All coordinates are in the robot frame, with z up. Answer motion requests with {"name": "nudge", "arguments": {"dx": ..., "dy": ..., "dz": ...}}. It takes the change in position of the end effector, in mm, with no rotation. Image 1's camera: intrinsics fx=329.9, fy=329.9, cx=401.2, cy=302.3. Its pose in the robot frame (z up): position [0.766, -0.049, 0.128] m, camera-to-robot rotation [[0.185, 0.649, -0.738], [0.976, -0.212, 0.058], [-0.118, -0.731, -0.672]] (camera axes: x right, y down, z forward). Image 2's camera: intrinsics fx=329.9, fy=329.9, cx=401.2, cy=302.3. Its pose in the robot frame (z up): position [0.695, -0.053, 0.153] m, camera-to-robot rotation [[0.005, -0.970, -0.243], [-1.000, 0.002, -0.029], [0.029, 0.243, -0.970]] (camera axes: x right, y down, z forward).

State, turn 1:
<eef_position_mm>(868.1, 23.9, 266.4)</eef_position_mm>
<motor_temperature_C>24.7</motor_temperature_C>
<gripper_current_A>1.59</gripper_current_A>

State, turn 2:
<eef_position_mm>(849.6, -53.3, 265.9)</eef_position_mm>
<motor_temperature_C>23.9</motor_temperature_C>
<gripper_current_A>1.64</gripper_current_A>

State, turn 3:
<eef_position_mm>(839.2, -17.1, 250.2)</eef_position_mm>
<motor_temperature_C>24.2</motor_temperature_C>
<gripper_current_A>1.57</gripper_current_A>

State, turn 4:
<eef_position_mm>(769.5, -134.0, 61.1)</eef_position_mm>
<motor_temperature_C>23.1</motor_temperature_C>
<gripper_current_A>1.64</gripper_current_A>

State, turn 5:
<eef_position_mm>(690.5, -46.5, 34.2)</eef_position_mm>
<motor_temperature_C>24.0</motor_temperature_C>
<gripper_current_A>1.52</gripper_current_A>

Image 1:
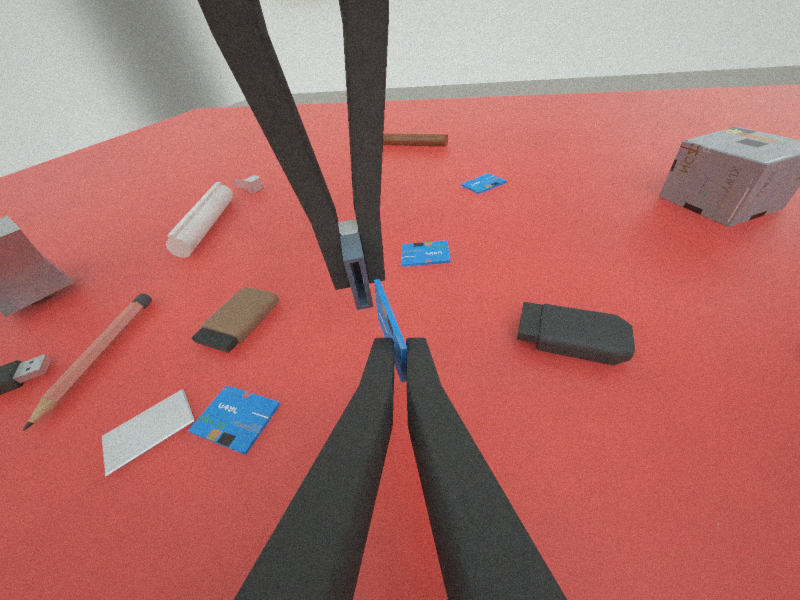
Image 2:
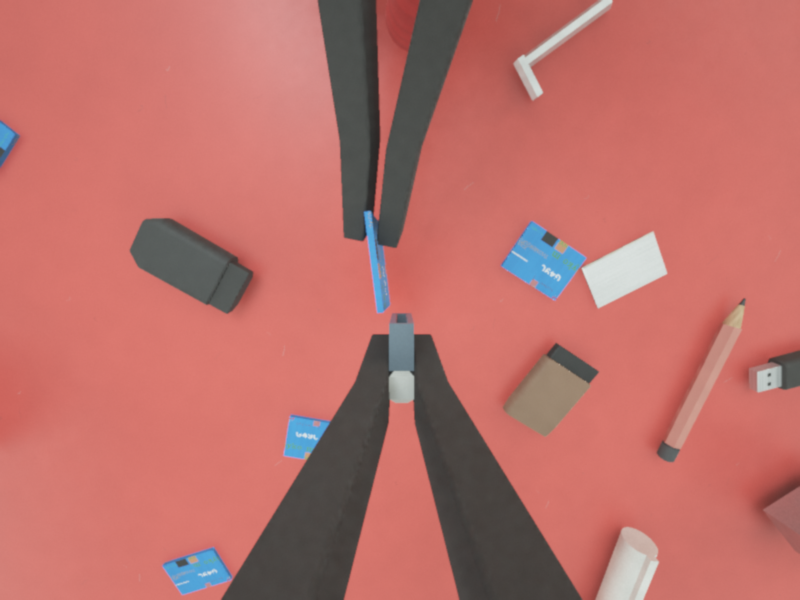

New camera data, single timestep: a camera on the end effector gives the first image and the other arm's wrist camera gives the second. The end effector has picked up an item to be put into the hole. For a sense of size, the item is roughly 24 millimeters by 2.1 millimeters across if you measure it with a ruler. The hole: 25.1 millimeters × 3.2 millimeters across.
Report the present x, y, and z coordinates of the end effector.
(690.5, -46.5, 34.2)

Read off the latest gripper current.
1.52 A

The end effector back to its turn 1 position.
{"name": "nudge", "arguments": {"dx": 177.6, "dy": 70.4, "dz": 232.2}}
